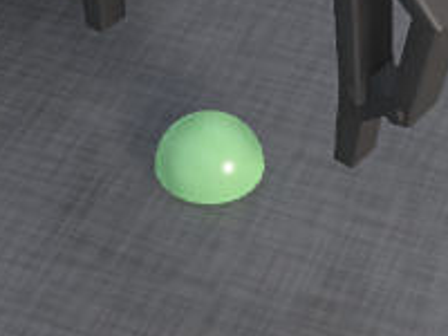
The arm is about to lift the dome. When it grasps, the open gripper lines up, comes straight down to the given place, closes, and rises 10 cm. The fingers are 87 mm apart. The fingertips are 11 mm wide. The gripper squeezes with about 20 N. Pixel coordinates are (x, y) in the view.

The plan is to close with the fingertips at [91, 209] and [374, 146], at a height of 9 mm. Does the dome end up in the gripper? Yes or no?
No
